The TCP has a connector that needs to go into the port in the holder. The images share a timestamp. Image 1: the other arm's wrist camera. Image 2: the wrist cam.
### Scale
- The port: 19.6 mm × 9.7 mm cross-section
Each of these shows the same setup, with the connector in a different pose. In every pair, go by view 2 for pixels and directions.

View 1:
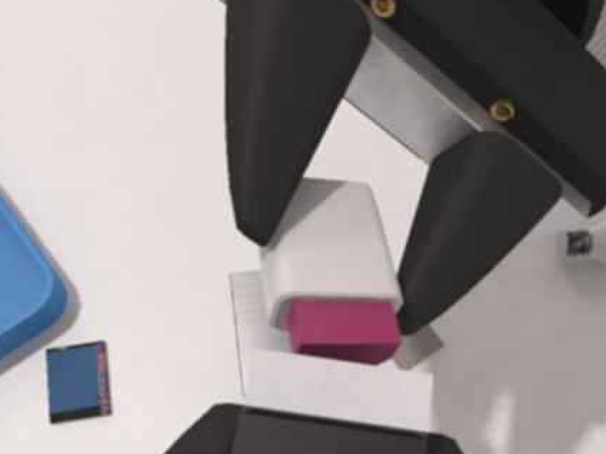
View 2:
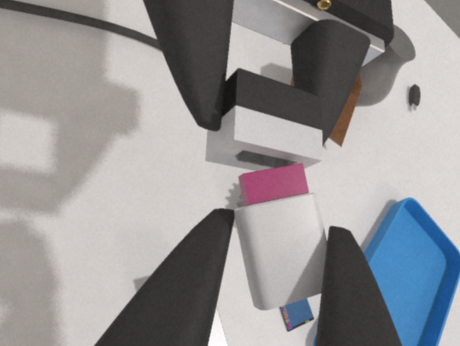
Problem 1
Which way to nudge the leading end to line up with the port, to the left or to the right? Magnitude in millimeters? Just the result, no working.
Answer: left, 1.6 mm
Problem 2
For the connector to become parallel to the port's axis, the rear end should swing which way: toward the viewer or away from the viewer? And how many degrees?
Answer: toward, 12.7°
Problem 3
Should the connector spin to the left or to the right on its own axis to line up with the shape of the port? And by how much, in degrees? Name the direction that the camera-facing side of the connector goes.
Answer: right, 13.4°

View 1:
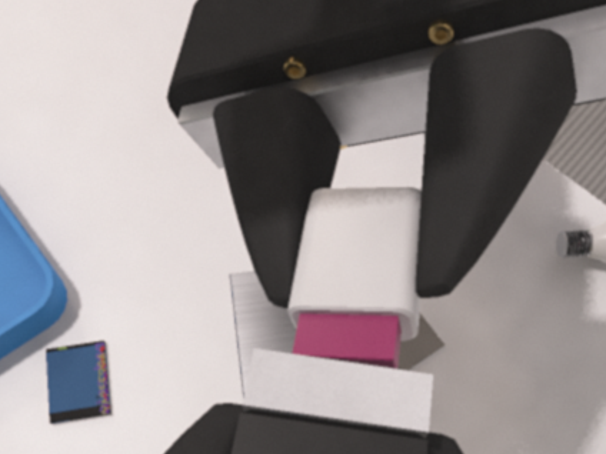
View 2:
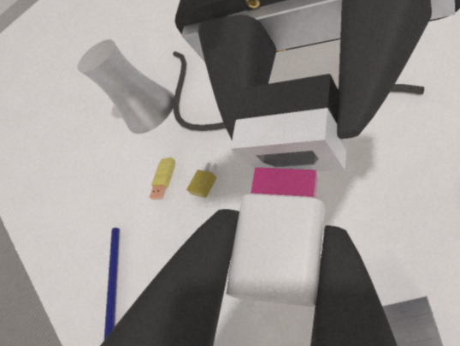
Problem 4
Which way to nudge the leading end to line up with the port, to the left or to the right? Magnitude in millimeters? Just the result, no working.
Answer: left, 0.1 mm
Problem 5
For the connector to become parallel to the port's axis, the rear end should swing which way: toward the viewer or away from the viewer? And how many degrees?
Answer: away, 0.4°
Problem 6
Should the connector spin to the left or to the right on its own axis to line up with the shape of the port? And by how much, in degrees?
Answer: left, 14.3°

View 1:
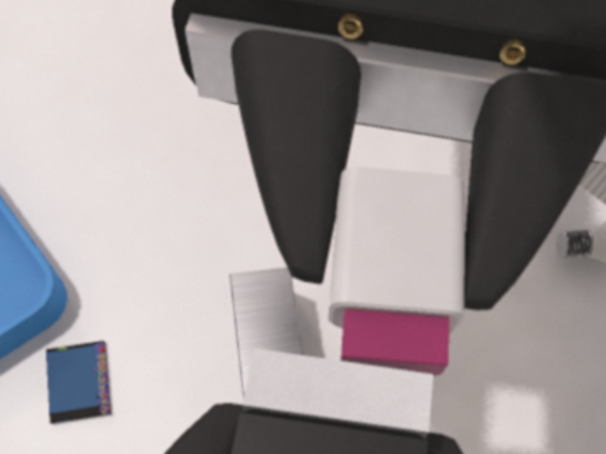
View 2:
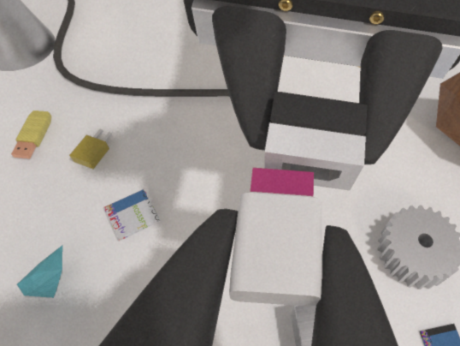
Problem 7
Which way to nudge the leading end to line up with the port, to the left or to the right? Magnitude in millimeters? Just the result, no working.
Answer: right, 9.0 mm
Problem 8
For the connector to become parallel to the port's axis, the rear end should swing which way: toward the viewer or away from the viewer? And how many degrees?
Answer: away, 6.8°
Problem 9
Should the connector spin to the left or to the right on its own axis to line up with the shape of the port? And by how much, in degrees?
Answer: 0.0°
